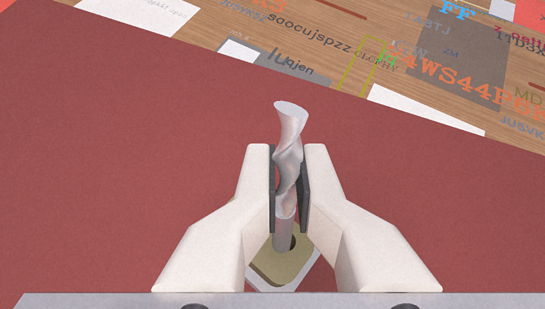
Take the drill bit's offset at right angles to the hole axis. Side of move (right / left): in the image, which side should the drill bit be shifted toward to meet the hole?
Right
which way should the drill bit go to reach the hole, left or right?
right
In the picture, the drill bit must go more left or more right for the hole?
More right
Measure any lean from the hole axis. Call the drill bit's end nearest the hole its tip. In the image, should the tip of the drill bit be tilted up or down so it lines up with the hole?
up
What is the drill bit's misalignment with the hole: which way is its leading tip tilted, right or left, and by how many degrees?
Right, 4.5 degrees
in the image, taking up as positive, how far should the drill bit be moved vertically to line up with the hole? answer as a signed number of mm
+2.1 mm
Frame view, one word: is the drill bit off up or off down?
down
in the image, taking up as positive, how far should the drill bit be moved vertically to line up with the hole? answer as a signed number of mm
+2.1 mm
